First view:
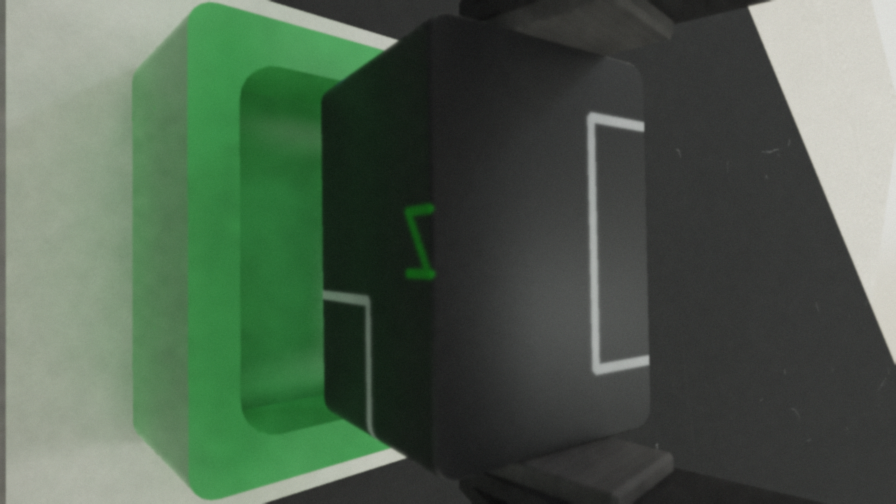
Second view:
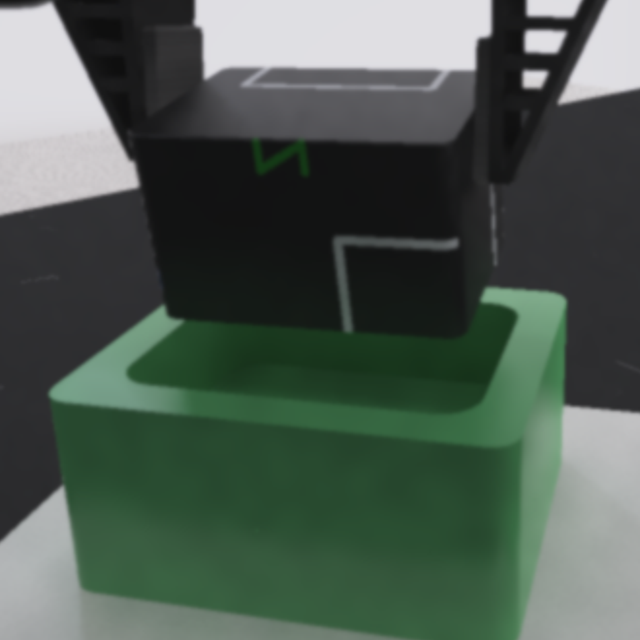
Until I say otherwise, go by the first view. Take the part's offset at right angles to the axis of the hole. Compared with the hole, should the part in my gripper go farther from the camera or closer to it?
It should go closer to the camera.
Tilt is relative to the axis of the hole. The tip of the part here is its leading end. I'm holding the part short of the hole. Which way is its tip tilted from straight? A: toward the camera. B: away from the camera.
B
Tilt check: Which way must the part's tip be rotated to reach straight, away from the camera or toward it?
The tip must be rotated 7.9° toward the camera.
